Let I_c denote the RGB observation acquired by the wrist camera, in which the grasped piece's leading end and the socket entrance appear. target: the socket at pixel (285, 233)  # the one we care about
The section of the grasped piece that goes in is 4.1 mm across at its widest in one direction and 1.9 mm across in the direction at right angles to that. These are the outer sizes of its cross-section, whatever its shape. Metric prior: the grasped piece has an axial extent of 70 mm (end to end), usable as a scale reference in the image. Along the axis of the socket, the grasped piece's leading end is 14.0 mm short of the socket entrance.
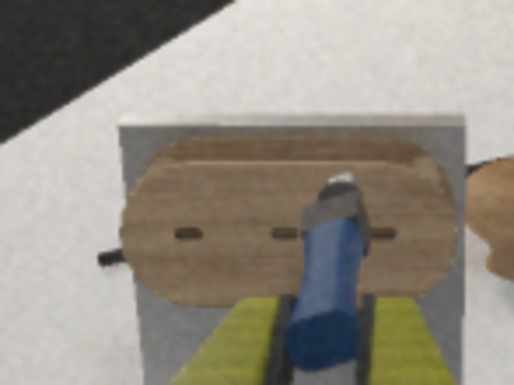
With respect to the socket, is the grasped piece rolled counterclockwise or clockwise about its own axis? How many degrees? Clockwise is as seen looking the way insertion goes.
Hard to tell from this view: probably between 7° clockwise and 27° counterclockwise. I'd look again from closer, or from another side.
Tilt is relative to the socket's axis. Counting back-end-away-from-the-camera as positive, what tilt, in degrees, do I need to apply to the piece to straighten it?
8 degrees
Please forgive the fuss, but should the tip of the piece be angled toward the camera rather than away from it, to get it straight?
Yes
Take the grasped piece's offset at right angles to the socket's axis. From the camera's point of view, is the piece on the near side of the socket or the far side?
The near side.
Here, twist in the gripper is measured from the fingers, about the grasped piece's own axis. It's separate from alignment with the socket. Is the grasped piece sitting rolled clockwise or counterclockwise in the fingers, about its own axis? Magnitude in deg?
Unclear from this view: somewhere between 6° counterclockwise and 40° counterclockwise. A closer look or another angle would help.
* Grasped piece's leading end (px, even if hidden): [342, 180]
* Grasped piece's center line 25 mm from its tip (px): [337, 222]
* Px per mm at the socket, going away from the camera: 5.9
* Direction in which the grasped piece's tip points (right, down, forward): [-0.06, -0.30, 0.95]
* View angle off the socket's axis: 23°
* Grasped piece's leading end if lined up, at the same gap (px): [277, 269]
